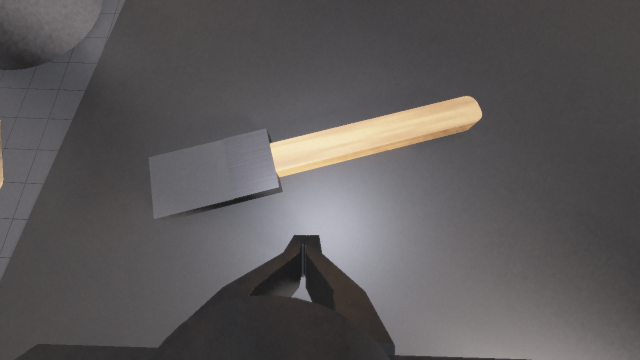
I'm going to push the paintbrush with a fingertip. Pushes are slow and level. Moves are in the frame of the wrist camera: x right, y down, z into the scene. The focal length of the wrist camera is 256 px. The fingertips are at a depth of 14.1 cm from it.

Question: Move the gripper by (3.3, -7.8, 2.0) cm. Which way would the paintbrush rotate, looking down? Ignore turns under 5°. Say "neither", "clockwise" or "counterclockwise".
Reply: counterclockwise

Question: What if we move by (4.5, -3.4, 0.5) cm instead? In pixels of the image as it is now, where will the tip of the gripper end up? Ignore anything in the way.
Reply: (386, 188)

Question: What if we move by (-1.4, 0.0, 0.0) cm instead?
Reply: (281, 249)
